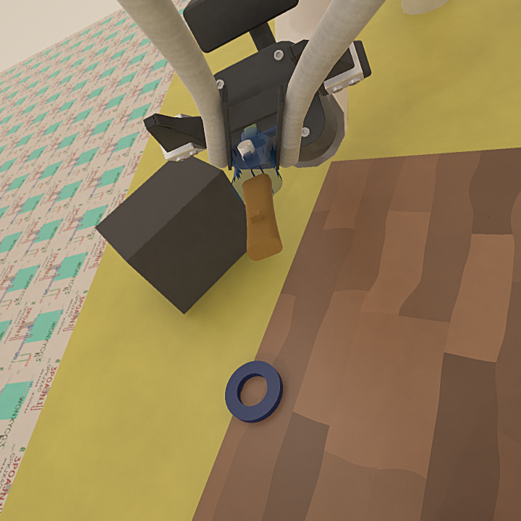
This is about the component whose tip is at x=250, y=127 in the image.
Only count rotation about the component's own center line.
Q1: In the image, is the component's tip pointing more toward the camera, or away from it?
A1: Away
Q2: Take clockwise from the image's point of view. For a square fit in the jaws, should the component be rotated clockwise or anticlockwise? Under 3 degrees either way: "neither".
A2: Clockwise
